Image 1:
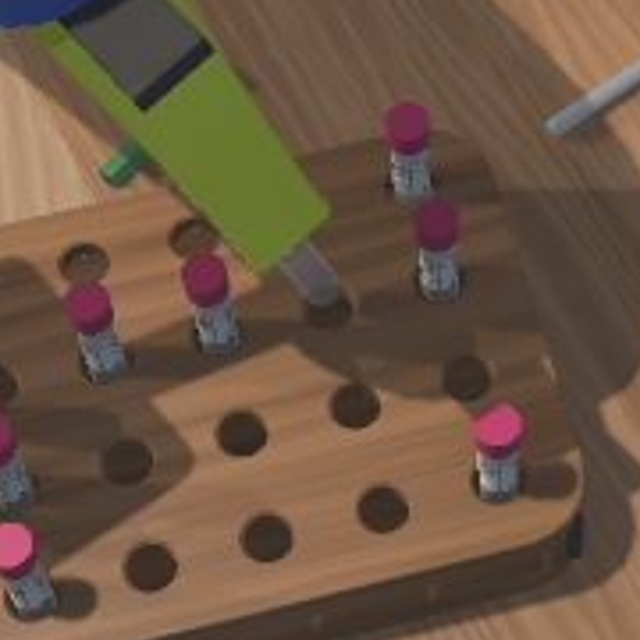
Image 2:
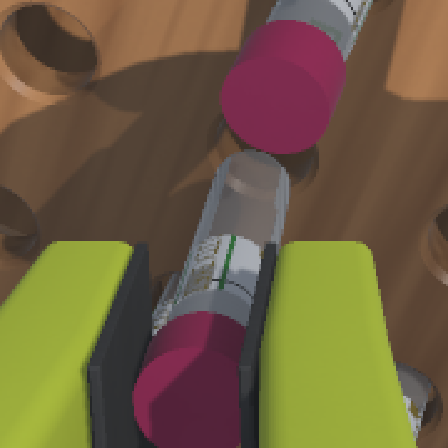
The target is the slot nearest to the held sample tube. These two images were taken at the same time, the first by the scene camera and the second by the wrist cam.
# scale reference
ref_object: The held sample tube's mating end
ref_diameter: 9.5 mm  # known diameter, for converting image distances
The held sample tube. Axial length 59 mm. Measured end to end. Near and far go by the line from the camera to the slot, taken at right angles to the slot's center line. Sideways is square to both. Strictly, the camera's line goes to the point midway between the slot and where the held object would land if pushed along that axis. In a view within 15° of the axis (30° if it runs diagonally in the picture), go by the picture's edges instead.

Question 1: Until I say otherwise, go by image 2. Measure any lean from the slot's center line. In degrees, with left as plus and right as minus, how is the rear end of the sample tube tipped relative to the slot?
-4°
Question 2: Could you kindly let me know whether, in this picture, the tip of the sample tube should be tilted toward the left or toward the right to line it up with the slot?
The tip should be tilted toward the right.
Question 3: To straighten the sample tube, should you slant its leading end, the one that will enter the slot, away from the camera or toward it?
toward
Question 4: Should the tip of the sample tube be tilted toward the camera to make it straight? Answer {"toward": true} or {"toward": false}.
{"toward": true}
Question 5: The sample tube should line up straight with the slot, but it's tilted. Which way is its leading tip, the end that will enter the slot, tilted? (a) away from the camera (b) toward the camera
a
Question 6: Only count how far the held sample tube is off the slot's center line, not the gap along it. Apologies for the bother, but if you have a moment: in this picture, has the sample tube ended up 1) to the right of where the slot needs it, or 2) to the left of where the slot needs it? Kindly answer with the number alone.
1
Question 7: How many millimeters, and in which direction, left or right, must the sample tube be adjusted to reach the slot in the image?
1 mm, left
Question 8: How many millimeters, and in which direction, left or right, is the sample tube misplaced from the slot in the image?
1 mm, right
